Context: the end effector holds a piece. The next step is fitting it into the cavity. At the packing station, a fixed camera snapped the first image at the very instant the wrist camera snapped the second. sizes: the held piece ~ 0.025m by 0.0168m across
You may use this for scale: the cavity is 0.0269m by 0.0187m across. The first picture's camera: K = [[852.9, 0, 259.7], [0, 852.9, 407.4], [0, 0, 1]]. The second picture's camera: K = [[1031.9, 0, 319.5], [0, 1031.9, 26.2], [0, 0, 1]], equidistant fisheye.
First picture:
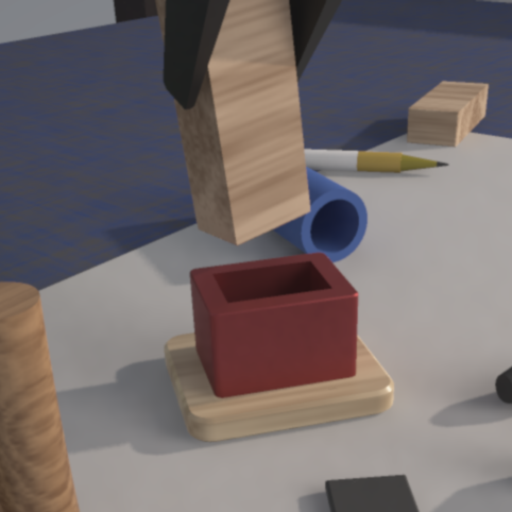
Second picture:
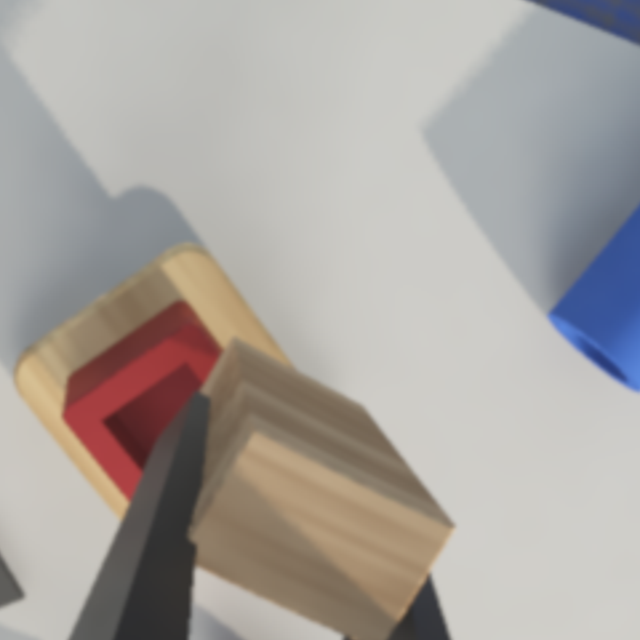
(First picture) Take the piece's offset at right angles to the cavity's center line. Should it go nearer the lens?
Yes
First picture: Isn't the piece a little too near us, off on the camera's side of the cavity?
No
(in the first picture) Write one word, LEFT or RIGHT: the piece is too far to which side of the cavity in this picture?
LEFT
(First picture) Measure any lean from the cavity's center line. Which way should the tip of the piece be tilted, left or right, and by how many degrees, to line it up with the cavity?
Left, 6 degrees
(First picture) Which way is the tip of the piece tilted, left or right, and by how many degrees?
Right, 6 degrees
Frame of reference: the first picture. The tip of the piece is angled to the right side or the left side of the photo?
It is angled to the right side.
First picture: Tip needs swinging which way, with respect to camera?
Toward the camera.
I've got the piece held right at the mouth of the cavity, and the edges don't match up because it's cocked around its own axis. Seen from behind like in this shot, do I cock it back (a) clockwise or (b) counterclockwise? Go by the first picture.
a
